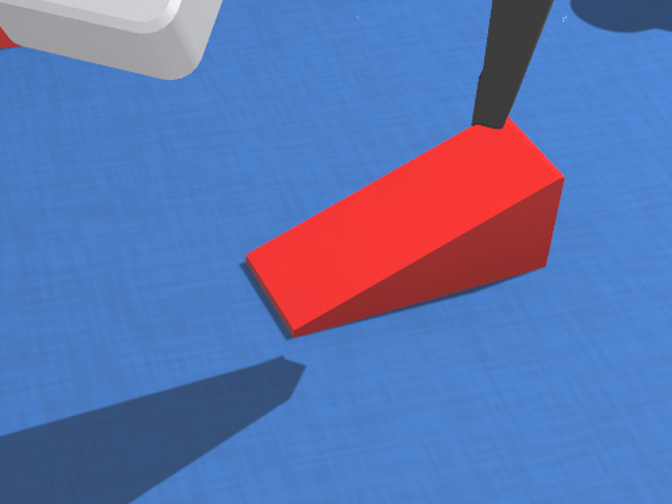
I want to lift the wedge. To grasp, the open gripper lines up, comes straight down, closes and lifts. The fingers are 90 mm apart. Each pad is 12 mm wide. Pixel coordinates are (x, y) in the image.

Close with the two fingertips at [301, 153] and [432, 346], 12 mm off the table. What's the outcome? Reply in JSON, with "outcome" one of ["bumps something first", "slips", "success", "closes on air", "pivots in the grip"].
{"outcome": "success"}
